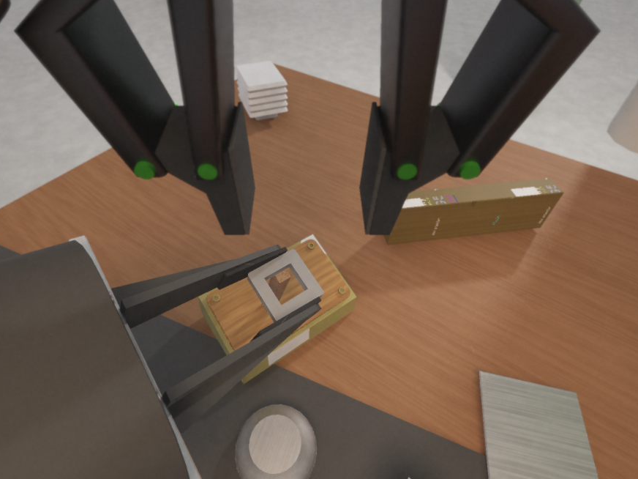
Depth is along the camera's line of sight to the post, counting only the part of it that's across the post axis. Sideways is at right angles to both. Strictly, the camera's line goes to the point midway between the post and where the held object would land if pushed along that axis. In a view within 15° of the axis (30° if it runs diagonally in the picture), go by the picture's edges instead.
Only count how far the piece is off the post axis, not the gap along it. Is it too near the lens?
Yes

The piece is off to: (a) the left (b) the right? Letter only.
b
